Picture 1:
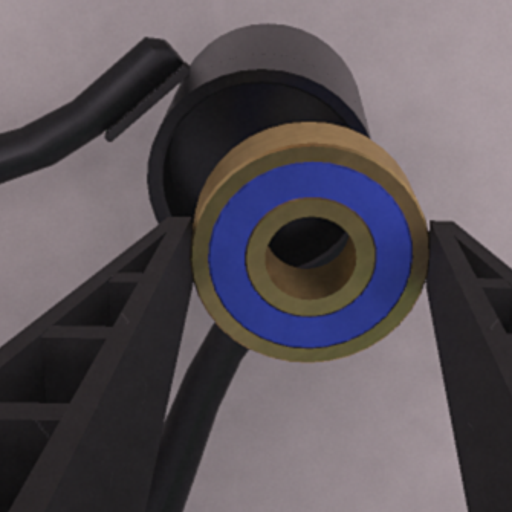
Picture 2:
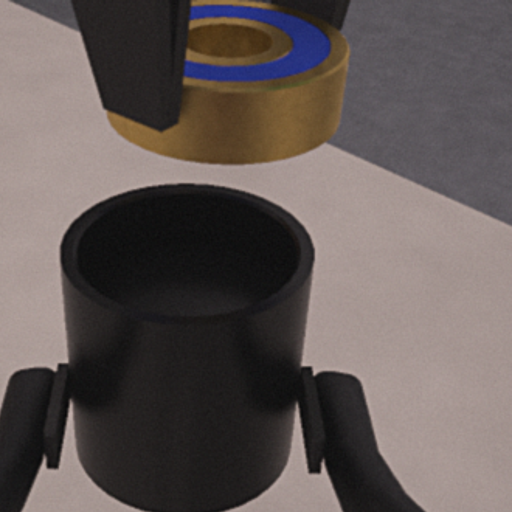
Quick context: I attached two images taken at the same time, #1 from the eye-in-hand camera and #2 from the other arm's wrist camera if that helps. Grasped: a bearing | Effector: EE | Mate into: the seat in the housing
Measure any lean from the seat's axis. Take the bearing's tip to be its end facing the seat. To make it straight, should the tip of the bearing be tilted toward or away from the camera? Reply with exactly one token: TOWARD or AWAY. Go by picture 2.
AWAY
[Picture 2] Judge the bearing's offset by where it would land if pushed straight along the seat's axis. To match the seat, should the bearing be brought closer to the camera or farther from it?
Closer
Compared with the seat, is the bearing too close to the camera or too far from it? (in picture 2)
Too far
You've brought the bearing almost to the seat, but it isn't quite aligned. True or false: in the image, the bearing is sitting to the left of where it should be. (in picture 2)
False
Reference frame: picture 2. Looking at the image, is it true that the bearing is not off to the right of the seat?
No
